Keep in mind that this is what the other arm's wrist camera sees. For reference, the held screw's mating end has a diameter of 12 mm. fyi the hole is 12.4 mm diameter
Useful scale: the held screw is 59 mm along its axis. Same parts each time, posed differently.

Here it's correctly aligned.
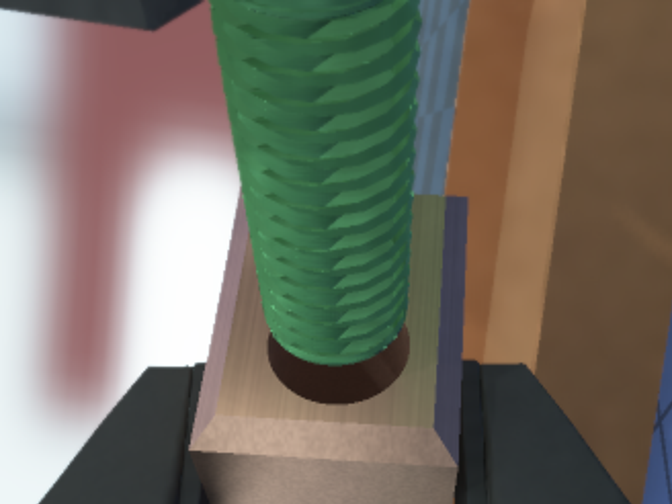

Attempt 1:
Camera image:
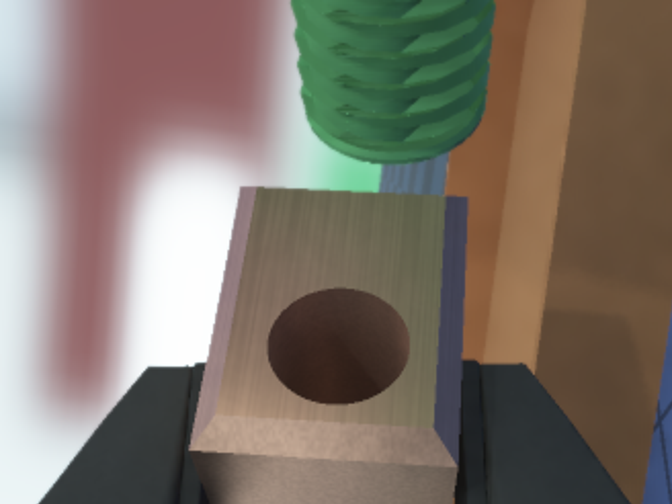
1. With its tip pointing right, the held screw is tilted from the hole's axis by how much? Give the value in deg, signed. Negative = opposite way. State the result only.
1
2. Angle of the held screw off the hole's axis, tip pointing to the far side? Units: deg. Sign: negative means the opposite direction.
-3
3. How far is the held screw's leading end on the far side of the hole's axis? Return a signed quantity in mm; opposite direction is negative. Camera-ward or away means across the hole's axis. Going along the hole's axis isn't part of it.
1.4
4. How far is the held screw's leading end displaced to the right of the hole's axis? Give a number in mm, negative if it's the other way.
4.5

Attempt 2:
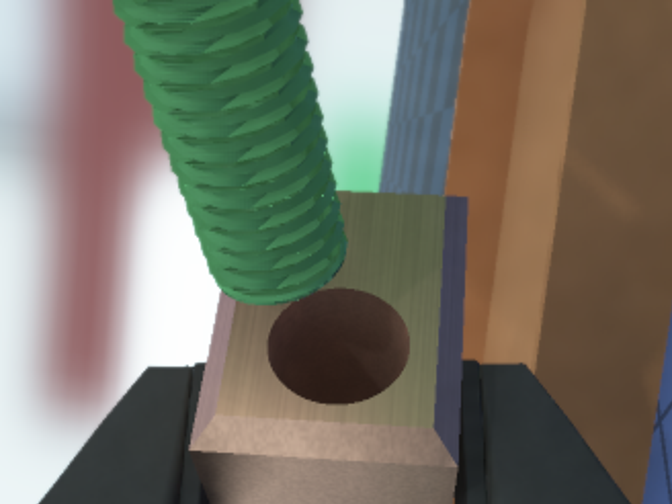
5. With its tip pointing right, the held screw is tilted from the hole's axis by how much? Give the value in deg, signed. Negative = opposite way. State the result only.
6
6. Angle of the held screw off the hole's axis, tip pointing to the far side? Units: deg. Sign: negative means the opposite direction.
-9
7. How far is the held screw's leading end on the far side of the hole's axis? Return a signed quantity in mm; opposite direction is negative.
5.4
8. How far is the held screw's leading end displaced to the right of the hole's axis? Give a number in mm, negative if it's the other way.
-4.3

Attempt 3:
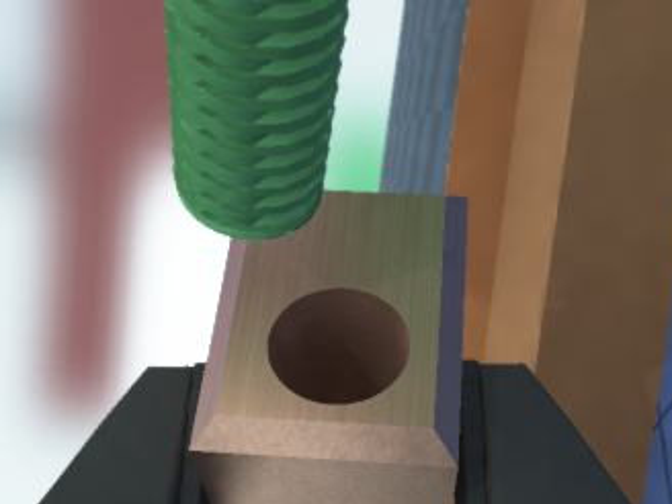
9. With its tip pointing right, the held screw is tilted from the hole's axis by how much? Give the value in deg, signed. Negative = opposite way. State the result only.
-9
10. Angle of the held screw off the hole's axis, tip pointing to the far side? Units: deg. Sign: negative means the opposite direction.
2
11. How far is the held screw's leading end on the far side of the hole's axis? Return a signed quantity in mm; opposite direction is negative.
8.2
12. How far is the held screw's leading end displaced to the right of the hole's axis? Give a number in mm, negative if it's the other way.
-5.8

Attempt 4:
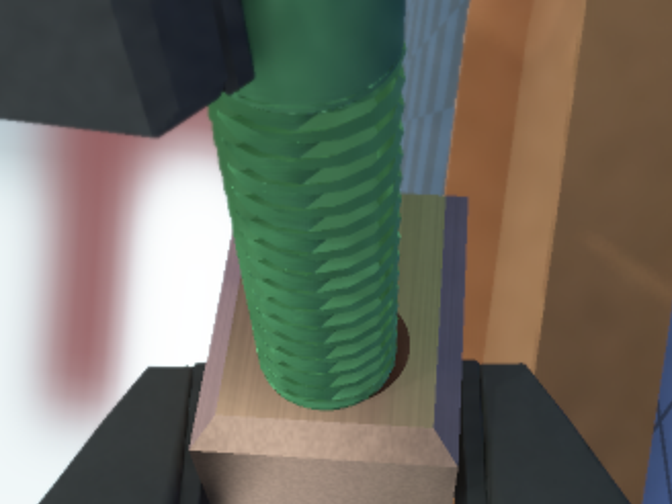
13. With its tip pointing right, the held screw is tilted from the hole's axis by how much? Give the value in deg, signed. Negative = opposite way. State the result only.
0
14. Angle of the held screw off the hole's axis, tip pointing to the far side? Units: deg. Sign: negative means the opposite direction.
0
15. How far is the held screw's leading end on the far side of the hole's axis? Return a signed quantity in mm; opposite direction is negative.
-1.2
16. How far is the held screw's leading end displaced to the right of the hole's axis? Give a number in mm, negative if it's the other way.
-1.0

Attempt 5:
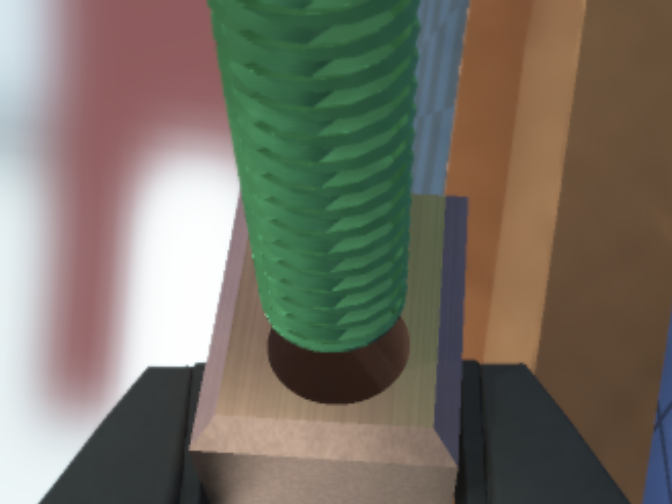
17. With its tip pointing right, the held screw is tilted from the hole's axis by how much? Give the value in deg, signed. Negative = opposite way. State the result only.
0
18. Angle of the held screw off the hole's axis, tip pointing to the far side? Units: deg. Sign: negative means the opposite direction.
0
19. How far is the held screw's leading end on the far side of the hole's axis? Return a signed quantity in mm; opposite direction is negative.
0.1
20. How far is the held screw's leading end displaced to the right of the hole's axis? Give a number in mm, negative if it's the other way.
-0.1

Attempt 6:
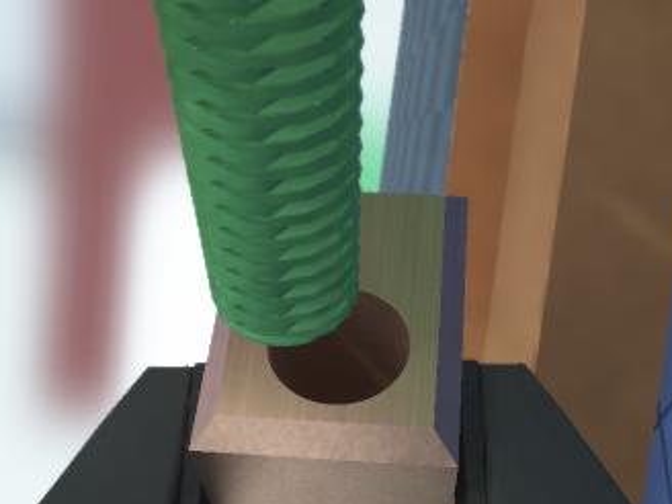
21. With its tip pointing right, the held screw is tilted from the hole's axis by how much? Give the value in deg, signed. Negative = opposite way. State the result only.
-2
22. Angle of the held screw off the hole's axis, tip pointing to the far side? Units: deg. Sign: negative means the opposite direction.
-2
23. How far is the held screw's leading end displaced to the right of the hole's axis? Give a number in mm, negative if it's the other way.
-3.9
